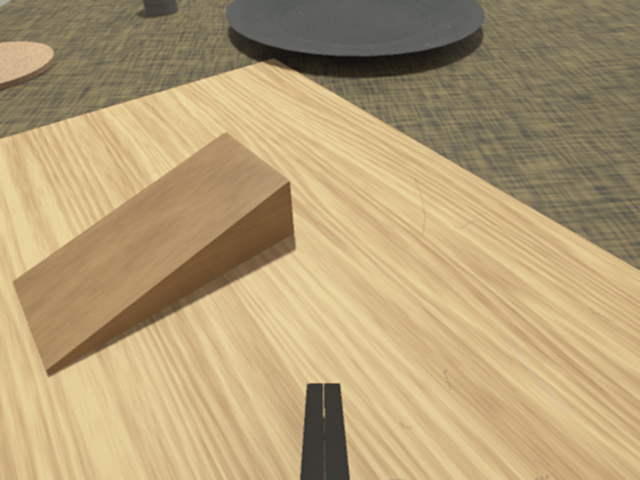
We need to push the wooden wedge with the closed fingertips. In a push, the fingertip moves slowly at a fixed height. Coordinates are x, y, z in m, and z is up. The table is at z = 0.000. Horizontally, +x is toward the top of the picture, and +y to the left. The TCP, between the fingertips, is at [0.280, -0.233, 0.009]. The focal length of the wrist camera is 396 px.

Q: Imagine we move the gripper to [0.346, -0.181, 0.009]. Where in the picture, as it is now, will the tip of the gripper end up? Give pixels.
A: [202, 247]

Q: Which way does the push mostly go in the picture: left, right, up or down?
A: up

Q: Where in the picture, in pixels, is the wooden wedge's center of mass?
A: [187, 226]

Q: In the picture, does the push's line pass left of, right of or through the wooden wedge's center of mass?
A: Through it

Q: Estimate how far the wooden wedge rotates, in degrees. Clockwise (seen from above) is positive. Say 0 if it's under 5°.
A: 0
